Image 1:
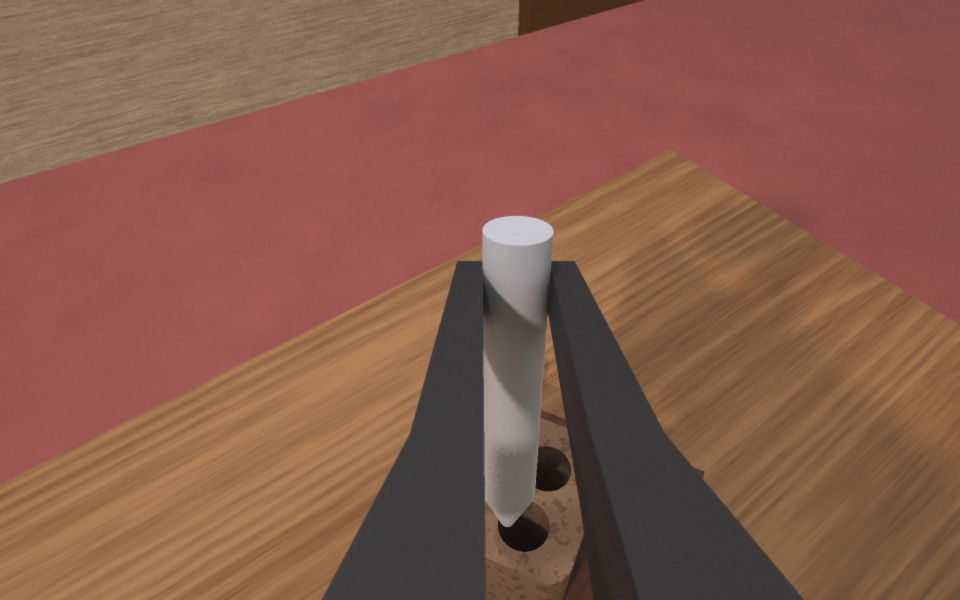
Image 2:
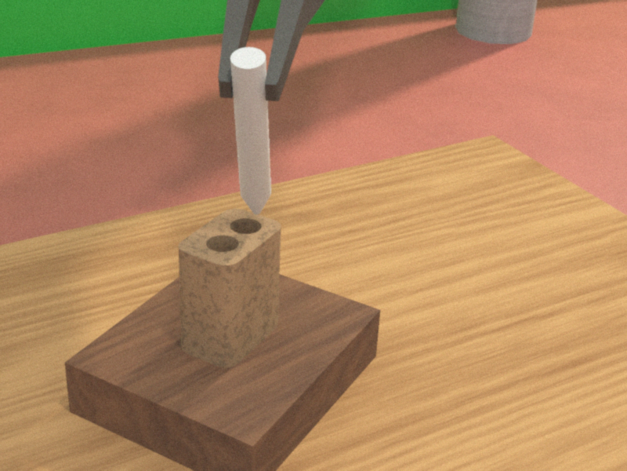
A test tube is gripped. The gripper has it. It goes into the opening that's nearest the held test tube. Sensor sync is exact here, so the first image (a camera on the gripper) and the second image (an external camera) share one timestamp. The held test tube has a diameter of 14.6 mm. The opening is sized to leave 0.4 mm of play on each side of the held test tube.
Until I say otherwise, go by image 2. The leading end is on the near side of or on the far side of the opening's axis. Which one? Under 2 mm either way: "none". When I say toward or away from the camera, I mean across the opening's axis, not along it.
none
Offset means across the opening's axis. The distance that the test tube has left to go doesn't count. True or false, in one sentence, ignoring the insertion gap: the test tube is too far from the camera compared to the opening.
True, it is too far from the camera.
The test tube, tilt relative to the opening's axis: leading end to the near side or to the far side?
Far side
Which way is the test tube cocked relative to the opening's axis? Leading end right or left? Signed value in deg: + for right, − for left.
3
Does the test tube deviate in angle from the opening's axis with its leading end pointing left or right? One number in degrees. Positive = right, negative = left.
3
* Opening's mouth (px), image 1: (523, 525)
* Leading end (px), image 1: (507, 521)
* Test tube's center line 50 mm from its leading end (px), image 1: (512, 384)
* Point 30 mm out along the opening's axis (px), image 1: (528, 480)
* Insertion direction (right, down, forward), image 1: [0.01, 0.67, 0.74]
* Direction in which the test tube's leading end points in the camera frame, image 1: [0.00, 0.85, 0.52]
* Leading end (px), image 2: (256, 211)
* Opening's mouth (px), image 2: (245, 226)
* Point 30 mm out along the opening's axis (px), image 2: (246, 170)
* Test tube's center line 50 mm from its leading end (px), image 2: (252, 132)
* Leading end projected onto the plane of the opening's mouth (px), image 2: (256, 225)
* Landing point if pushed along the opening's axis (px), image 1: (506, 531)
